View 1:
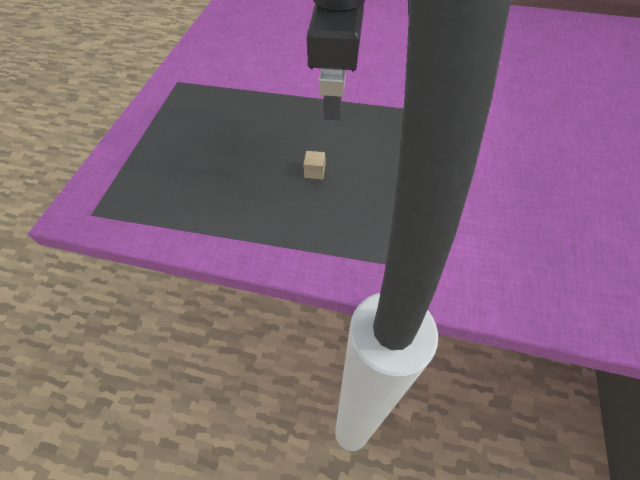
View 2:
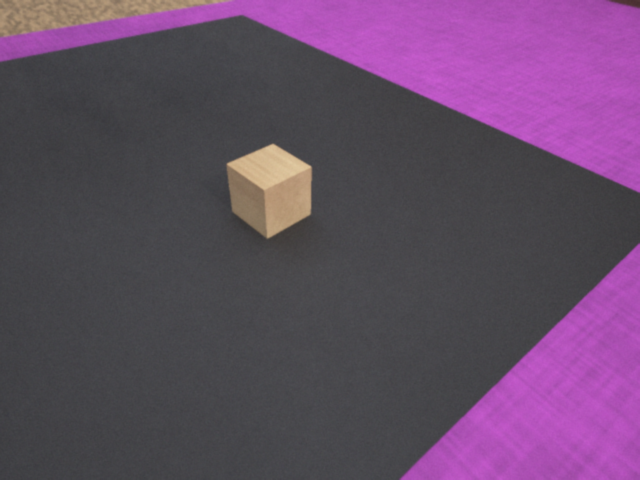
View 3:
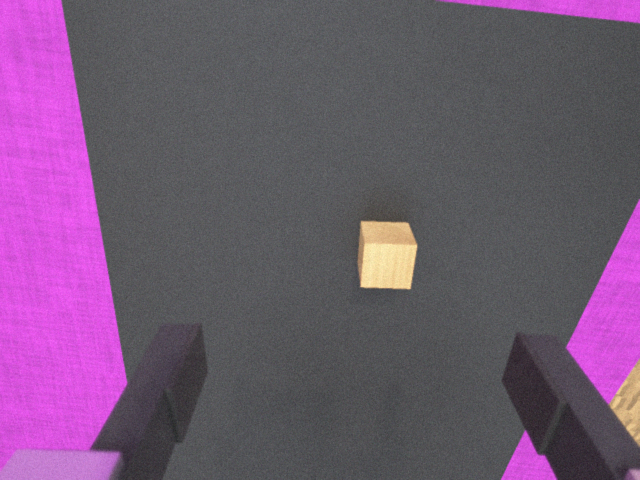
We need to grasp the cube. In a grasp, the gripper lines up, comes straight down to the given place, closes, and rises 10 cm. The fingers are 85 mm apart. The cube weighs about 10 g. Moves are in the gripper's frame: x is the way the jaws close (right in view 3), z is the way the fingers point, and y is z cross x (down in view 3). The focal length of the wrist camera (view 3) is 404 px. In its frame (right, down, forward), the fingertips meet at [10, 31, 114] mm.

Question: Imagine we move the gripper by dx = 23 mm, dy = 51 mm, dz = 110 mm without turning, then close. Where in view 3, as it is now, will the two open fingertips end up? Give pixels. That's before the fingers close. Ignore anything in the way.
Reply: [305, 283] and [452, 288]

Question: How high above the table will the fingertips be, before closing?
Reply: 6 mm

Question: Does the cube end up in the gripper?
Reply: No.

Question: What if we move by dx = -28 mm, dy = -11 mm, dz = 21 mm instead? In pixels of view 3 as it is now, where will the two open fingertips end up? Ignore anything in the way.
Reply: [132, 270] and [400, 278]

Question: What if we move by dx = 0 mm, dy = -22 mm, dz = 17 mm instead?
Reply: [213, 250] and [502, 258]

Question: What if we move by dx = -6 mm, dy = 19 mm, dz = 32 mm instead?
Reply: [219, 326] and [447, 333]
